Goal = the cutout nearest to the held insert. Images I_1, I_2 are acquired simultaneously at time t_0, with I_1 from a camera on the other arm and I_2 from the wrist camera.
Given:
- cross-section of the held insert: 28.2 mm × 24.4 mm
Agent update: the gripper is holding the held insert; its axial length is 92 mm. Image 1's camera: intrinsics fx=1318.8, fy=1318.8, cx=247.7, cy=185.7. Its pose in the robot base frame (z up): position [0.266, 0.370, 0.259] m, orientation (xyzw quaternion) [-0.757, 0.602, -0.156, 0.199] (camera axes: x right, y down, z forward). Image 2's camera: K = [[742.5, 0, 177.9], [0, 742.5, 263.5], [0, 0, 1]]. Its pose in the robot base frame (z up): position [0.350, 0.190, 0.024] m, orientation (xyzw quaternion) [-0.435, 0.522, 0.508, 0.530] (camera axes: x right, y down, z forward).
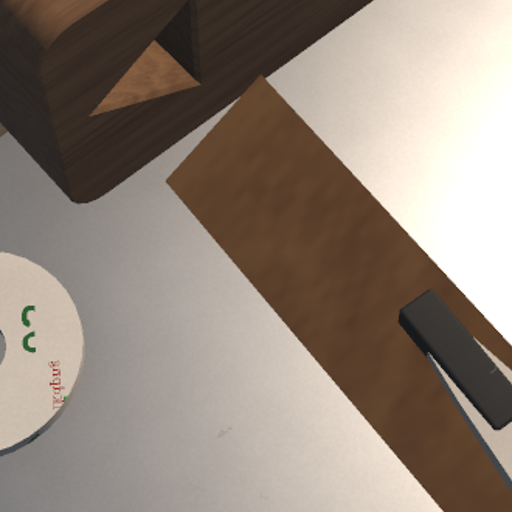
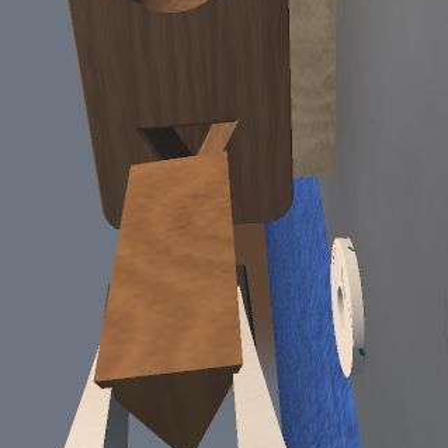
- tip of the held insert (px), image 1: [231, 134]
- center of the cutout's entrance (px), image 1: [163, 65]
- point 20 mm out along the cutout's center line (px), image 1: [226, 128]
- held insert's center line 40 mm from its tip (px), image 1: [362, 281]
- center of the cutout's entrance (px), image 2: [189, 152]
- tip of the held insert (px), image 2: [183, 183]
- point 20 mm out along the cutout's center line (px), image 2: [188, 177]
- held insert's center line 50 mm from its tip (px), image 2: [179, 279]
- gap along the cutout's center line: 22.5 mm
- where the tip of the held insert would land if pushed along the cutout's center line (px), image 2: [185, 154]
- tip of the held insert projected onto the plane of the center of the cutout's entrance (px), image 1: [160, 62]
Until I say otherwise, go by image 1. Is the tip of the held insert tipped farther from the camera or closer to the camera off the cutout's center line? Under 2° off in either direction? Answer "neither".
neither
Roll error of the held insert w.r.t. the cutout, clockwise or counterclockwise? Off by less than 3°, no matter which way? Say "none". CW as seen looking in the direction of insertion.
counterclockwise
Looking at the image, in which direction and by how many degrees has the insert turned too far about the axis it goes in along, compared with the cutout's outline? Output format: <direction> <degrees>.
counterclockwise 4
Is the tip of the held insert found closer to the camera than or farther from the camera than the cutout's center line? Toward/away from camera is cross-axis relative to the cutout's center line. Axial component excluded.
closer
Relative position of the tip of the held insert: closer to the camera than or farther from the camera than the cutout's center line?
closer
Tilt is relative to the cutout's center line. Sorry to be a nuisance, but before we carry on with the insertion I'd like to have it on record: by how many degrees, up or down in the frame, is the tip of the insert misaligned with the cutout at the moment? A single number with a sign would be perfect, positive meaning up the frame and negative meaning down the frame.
+3°
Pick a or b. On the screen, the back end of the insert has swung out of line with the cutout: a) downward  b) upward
a
